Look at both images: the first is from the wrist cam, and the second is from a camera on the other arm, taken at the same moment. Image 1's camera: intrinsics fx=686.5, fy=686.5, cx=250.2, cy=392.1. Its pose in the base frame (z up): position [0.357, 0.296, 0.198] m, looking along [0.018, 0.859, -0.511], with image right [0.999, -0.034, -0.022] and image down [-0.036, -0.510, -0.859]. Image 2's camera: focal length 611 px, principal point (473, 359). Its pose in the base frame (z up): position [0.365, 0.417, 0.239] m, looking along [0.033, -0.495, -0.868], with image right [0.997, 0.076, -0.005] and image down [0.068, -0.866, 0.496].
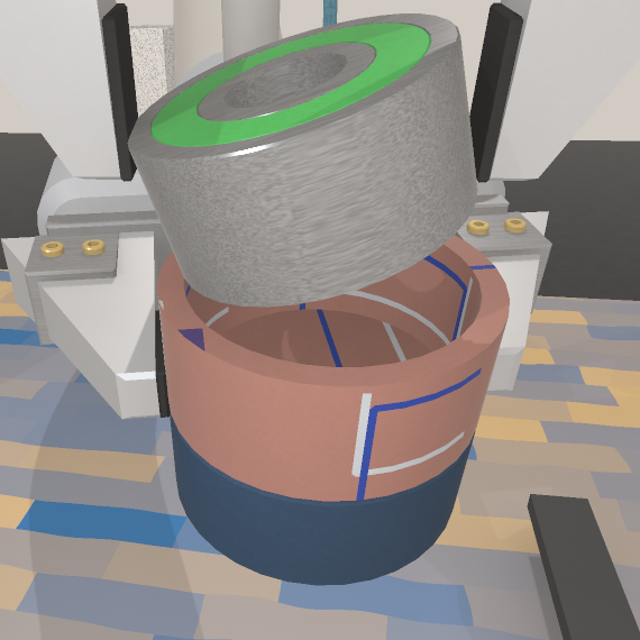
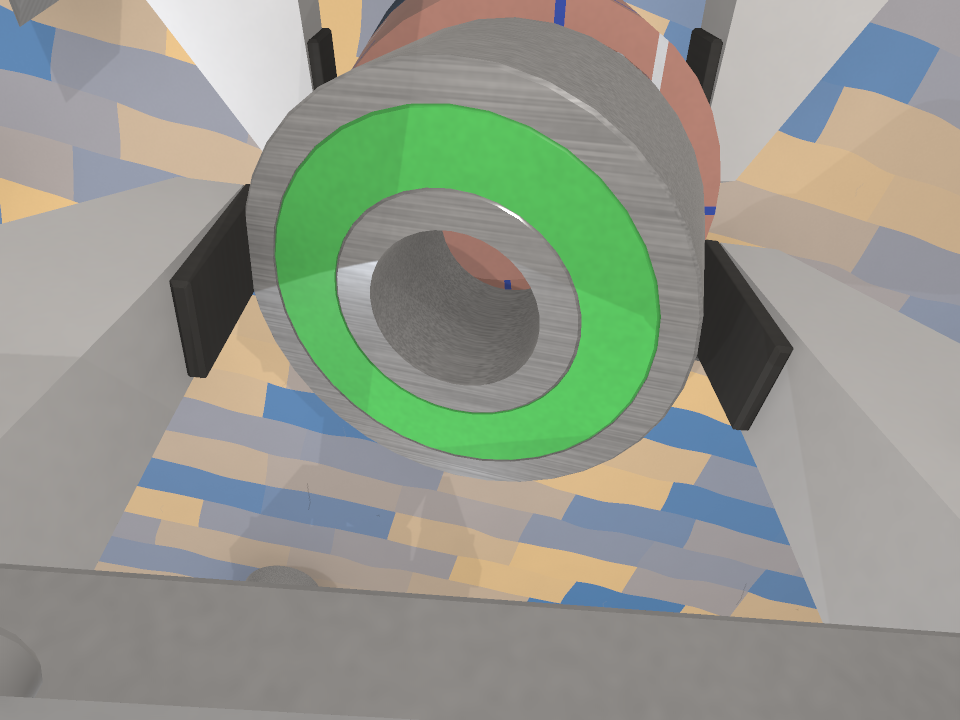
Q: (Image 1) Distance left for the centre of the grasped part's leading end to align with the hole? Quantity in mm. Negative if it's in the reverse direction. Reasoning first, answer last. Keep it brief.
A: Leading end at (321, 218), hole at (330, 277)
Gap along the axis ≈ 8.6 mm
Pushed straight in, it lands at (317, 270)
Its miss has a component of 13.7 px left
Scale that way ≈ 6.56 px/mm
Offset = 13.7 / 6.56 = 2.1 mm
Answer: -2.1
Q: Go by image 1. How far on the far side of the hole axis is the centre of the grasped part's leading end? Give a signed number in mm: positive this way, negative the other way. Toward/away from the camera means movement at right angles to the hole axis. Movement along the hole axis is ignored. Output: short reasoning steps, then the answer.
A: Image 1: leading end at (321, 218), hole at (330, 277)
Image 2: leading end at (507, 227), hole at (515, 214)
Let g be the gap along the axis, d the offset away from image 1's camera, and s the offset to the right in image 1
s ≈ -2.1 mm
In image 1 it looks 8.5 mm out along the axis: 0.87 g + 0.5 d + 0.01 s = 8.5
In image 2 it looks 1.4 mm out along the axis: 0.44 g - 0.83 d + 0.34 s = 1.4
Solving: g = 8.6 mm, d = 2.0 mm
Answer: 2.0
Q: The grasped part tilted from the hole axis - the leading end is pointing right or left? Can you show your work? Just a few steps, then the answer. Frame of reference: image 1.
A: Leading end at (321, 218)
20 mm back along its center line: (284, 79)
If it were straight, that would be at (331, 72)
The difference has a component of 46.8 px left
At about 7.8 px/mm, that's 46.8 / 7.8 = 6.0 mm
Its back end leans asin(6.0 / 20) = 17° that way, so its leading end points right
Answer: Right
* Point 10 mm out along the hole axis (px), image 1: (335, 216)
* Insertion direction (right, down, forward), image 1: [0.00, 0.77, 0.64]
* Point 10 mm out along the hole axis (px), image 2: (520, 251)
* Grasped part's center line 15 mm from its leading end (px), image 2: (468, 288)
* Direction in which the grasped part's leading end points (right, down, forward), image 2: [0.30, -0.57, 0.77]
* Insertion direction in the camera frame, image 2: [0.00, -0.63, 0.78]
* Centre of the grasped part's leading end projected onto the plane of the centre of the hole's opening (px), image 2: (504, 197)
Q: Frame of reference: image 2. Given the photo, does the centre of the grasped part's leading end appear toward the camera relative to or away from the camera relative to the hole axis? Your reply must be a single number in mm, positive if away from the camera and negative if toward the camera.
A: -2.6
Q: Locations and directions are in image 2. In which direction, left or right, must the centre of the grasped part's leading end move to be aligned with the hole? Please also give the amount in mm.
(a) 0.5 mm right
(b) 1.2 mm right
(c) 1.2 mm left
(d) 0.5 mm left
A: b
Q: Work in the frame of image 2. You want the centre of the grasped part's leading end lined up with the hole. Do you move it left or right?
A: Right
